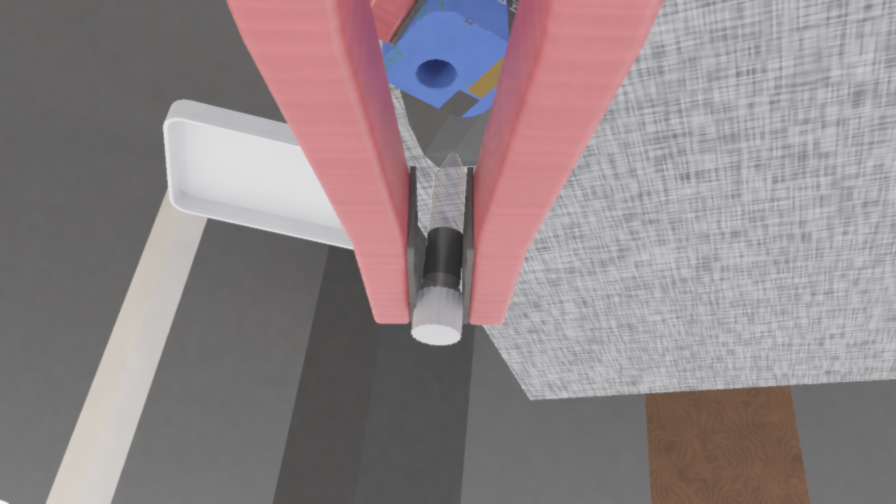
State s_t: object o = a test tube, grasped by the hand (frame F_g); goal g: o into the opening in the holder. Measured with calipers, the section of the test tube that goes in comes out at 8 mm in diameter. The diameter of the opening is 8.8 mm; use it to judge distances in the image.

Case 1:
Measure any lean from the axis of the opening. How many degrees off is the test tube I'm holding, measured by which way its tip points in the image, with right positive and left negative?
4°
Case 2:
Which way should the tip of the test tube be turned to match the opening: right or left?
Left
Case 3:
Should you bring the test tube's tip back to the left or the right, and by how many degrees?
The left, 4°
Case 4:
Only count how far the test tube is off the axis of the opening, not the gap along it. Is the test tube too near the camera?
No
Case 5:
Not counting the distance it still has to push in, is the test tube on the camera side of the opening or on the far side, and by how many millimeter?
On the far side, 19.6 mm.
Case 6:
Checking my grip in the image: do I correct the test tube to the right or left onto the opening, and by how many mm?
Left, 4.1 mm
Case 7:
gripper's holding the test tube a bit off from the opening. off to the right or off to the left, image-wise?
to the right
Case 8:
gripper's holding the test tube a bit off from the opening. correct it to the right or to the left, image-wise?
to the left
